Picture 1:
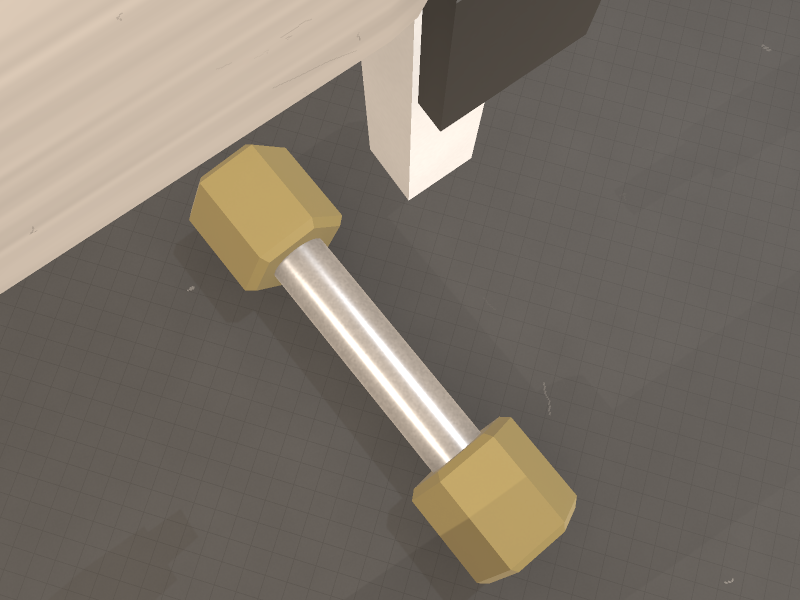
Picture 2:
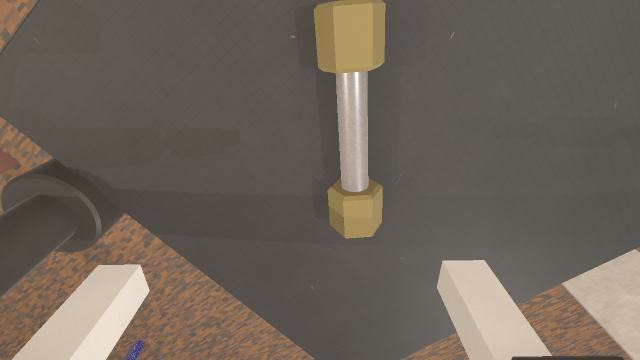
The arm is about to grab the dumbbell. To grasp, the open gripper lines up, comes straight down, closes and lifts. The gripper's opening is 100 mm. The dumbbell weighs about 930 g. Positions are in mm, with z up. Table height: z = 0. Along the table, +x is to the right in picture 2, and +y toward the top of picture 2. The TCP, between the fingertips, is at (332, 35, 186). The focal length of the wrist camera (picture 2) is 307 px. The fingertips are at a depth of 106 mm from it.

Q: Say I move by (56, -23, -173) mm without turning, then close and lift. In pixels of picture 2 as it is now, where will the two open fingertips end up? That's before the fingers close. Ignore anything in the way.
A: (314, 151) and (427, 149)

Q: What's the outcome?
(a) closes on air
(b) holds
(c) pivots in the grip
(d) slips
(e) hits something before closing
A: c

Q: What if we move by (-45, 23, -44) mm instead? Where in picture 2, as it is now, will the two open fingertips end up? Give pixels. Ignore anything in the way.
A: (80, 161) and (308, 158)

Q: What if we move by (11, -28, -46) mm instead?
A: (226, 250) and (418, 248)

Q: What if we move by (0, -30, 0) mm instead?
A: (167, 332) and (424, 329)

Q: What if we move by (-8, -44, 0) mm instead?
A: (155, 354) and (399, 351)

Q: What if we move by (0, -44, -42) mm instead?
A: (207, 279) and (396, 276)

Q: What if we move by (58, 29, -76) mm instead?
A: (316, 127) and (506, 124)
